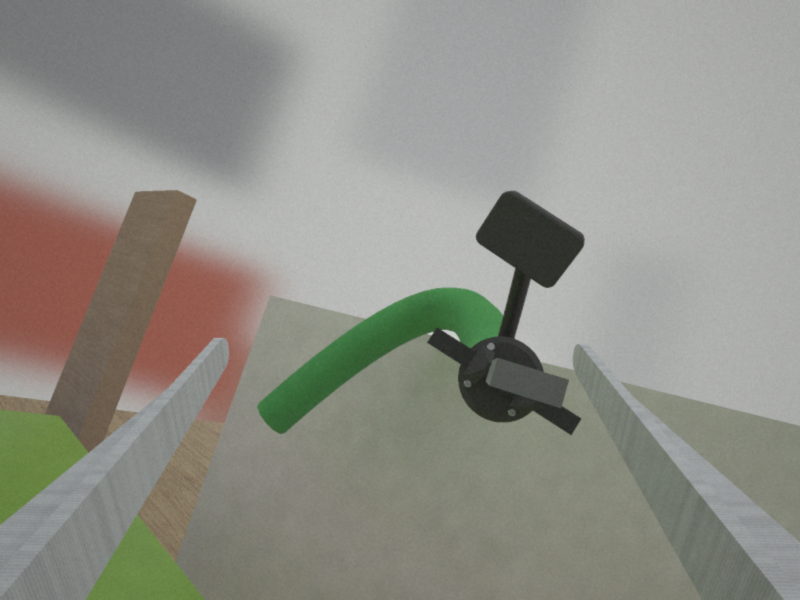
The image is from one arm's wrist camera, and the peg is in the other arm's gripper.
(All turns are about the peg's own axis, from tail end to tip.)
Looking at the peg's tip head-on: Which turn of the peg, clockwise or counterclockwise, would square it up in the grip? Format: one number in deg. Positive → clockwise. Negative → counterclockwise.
16

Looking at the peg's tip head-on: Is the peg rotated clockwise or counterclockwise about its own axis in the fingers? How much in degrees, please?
16° counterclockwise

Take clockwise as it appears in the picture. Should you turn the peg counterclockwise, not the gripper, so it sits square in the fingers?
No
